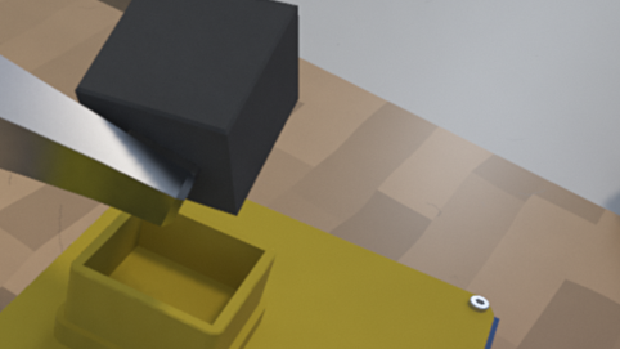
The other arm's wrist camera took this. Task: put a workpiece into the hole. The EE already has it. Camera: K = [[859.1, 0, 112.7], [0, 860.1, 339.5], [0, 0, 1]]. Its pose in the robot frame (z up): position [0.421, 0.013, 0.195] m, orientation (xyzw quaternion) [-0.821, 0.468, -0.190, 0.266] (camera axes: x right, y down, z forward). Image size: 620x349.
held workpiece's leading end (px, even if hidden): (200, 137)
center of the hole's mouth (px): (177, 257)
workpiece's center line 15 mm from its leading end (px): (193, 91)
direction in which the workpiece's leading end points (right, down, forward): [0.19, 0.42, 0.89]
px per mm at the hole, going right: 4.0
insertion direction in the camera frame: [-0.14, 0.71, 0.69]
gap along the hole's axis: 33 mm
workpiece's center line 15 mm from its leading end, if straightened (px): (215, 75)
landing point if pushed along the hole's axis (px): (172, 253)
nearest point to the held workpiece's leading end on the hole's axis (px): (205, 141)
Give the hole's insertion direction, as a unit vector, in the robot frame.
[-0.16, 0.00, -0.99]
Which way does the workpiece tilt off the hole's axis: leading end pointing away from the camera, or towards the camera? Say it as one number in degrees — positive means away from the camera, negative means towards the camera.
24
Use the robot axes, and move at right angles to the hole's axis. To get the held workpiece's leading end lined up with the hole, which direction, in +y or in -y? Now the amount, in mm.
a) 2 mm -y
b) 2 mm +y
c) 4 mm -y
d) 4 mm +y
a
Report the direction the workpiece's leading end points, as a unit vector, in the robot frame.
[0.31, -0.12, -0.94]
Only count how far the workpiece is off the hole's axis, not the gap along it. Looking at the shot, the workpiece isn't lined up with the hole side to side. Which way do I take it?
Right
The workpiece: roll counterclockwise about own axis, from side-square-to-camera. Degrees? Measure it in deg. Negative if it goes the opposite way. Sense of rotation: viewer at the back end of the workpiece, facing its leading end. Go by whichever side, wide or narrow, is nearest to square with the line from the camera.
-33
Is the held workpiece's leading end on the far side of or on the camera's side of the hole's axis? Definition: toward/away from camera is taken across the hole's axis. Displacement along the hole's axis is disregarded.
far side
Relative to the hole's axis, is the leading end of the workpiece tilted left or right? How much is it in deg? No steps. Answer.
14° right
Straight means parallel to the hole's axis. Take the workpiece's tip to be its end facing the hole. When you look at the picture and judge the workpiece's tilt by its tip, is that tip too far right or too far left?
The tip is too far right.
